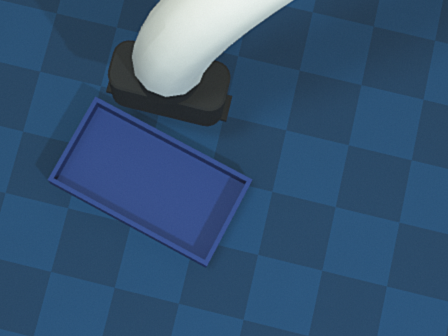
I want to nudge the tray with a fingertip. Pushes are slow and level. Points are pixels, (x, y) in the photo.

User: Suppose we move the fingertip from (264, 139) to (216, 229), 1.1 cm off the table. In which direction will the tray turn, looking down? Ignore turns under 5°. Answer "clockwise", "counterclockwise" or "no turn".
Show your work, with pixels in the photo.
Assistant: In the photo, it goes mostly down.
The center of mass is at (150, 182).
The push's line passes right of the center of mass.
Pushing down, right of the center of mass, turns it clockwise.
Answer: clockwise
